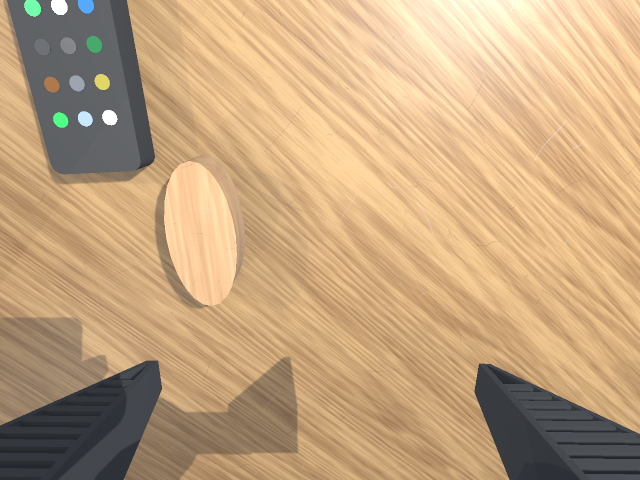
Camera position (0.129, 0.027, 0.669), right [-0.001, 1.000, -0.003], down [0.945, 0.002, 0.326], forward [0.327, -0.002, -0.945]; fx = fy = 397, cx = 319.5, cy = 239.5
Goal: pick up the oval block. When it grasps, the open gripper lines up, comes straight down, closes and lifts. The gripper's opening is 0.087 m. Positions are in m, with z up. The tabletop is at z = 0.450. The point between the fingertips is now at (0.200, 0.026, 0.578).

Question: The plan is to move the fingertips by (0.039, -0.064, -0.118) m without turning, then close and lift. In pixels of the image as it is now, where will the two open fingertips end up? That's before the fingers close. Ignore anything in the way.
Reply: (137, 300) and (285, 301)

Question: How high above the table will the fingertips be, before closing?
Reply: 0.009 m

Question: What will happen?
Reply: It slips out as the fingers close.

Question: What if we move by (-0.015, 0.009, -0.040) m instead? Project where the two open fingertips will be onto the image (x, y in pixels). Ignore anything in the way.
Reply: (224, 267) and (466, 269)

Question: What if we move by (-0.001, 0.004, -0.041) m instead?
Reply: (212, 300) and (447, 303)

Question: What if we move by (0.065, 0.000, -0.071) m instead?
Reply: (231, 392) and (406, 394)

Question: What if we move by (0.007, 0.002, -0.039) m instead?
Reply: (209, 323) and (441, 325)
